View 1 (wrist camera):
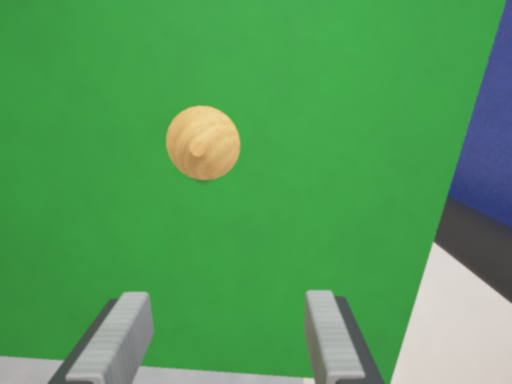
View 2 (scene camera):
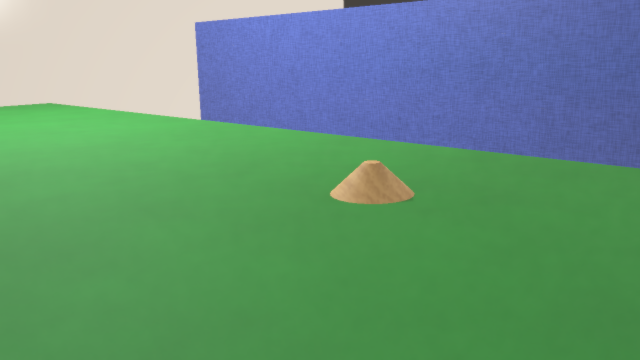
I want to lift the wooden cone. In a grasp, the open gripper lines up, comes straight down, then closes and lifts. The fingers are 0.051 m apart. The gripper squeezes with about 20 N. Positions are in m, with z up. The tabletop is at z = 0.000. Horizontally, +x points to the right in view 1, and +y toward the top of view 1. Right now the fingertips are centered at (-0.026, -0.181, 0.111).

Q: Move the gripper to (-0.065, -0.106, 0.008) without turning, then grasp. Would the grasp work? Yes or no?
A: No

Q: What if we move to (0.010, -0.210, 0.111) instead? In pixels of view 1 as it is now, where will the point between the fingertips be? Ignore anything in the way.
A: (328, 378)

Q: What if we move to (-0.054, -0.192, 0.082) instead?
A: (170, 288)
